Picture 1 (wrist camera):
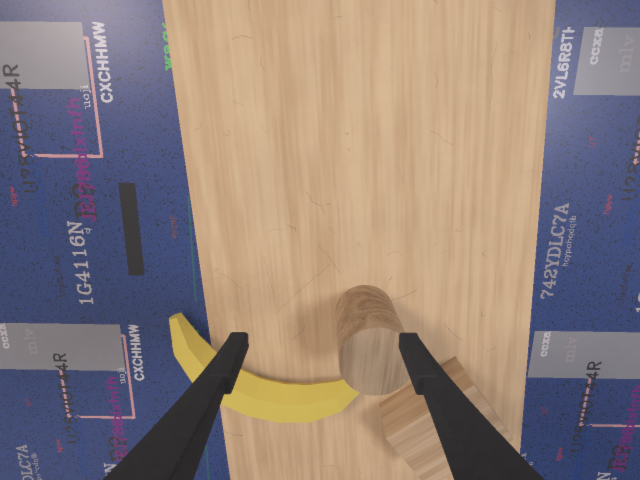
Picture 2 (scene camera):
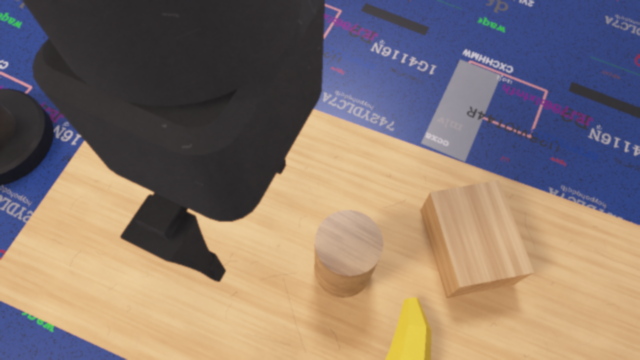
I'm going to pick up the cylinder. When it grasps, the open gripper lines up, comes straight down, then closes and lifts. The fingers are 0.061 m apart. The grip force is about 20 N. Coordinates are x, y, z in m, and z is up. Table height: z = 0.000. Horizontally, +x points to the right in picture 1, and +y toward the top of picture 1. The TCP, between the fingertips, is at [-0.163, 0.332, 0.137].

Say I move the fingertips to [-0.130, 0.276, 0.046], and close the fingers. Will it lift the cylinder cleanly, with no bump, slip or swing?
Yes.

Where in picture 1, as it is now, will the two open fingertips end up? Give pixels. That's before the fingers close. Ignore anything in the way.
[327, 347] and [417, 348]

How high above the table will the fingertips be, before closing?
0.046 m

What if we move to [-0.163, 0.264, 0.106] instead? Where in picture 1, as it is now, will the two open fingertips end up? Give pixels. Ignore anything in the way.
[266, 427] and [380, 427]

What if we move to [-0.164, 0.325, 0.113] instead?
[257, 329] and [385, 329]

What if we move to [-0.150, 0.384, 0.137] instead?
[277, 213] and [440, 213]

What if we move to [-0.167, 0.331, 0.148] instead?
[231, 356] and [392, 356]

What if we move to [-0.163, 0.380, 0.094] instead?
[261, 206] and [386, 206]

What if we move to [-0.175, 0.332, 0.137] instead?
[219, 340] and [369, 340]

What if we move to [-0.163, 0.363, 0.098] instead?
[261, 243] and [386, 243]

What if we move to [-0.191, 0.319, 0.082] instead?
[218, 312] and [327, 312]
